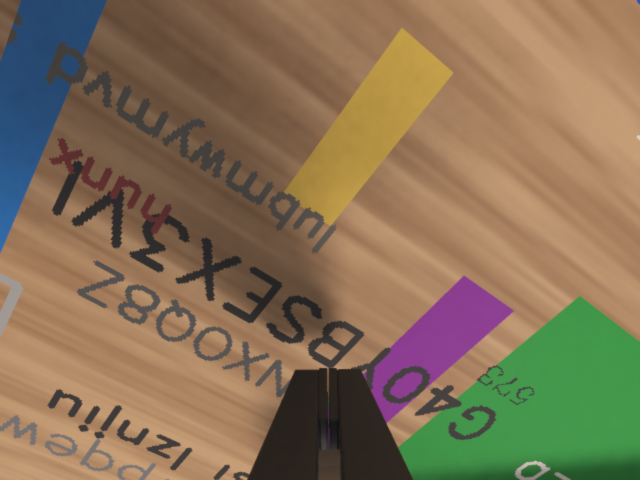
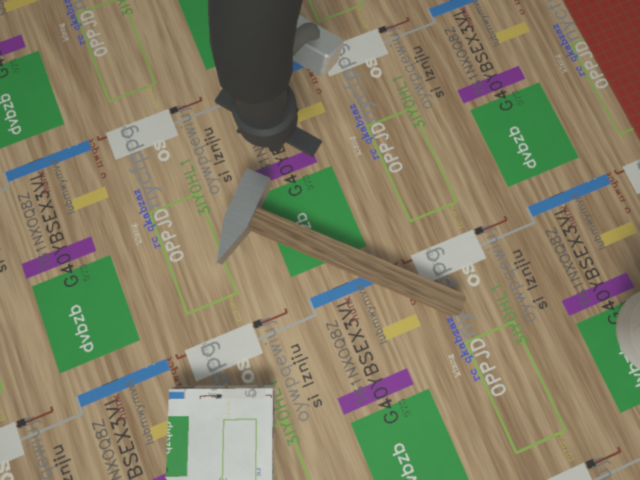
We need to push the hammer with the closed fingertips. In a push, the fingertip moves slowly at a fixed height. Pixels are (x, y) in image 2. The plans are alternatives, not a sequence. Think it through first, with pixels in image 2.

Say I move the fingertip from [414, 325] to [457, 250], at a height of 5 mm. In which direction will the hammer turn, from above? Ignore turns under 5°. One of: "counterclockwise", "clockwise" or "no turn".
Center of mass: [258, 217]
Looking along the push, its line passes 190 mm right of the center of mass.
Pushing on the right turns it counterclockwise.
Answer: counterclockwise

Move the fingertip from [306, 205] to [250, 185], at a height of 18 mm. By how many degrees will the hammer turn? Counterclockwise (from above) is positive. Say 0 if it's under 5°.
Center of mass: [258, 217]
Looking along the push, its line passes 27 mm right of the center of mass.
Pushing on the right turns it counterclockwise.
Answer: 24

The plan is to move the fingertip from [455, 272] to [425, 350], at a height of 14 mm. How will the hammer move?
Center of mass: [258, 217]
Looking along the push, its line passes 204 mm left of the center of mass.
Pushing on the left turns it clockwise.
Answer: It slides, and turns clockwise by about 20° (seen from above).

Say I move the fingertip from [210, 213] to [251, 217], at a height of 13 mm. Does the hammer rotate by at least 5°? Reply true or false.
Center of mass: [258, 217]
Looking along the push, its line passes 1 mm right of the center of mass.
That leaves almost no lever to turn it.
Answer: false

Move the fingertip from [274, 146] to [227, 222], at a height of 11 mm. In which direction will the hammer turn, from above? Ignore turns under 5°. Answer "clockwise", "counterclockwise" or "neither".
Center of mass: [258, 217]
Looking along the push, its line passes 25 mm right of the center of mass.
Pushing on the right turns it counterclockwise.
Answer: counterclockwise

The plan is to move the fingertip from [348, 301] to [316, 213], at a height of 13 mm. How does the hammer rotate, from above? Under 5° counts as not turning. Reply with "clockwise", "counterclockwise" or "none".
Center of mass: [258, 217]
Looking along the push, its line passes 57 mm right of the center of mass.
Pushing on the right turns it counterclockwise.
Answer: counterclockwise

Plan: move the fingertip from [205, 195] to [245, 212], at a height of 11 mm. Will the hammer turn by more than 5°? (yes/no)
Center of mass: [258, 217]
The line of the push goes through the center of mass.
That leaves almost no lever to turn it.
Answer: no
